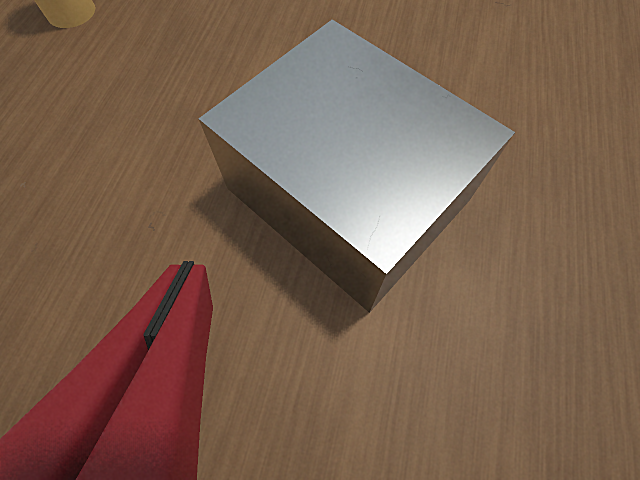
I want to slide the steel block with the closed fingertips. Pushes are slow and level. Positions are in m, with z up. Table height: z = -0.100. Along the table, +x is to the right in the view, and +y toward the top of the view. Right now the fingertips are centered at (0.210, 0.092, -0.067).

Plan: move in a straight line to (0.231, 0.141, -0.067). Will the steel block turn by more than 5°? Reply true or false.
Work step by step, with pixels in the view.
The push goes from (193, 283) to (285, 130).
In the view, it goes mostly up.
The center of mass is at (350, 164). Projected to the push's height, it's at (353, 137).
The push's line passes left of the center of mass.
Pushing up, left of the center of mass, turns it clockwise.
Answer: true

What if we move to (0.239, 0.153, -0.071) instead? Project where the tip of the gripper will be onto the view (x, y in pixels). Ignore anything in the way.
(311, 107)

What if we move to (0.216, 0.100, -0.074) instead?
(227, 264)

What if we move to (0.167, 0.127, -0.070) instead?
(68, 174)
